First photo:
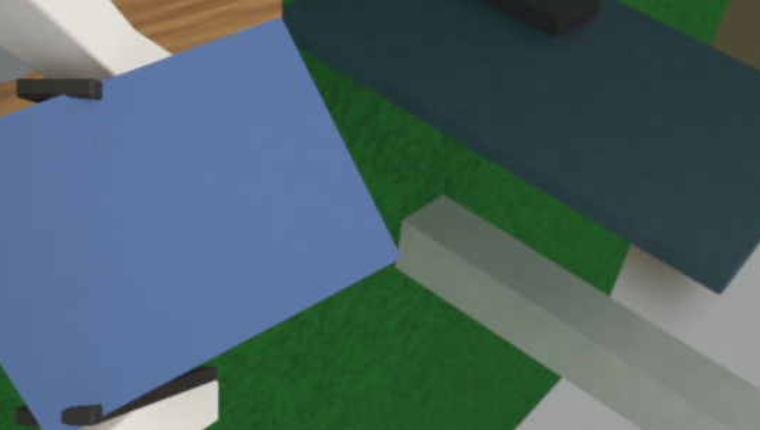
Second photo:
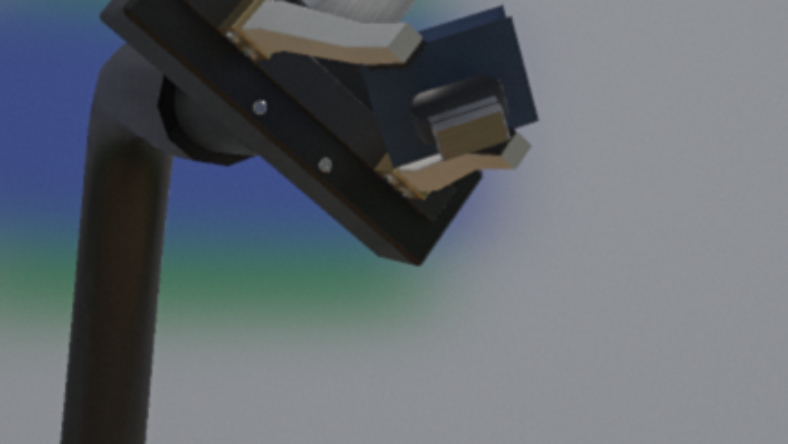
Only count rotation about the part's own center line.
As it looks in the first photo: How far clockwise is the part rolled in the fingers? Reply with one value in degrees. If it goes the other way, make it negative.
-27.1
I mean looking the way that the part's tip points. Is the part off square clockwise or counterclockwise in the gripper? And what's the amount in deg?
27.1 degrees counterclockwise
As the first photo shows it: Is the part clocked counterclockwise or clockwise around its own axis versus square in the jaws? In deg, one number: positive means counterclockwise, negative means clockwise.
27.1
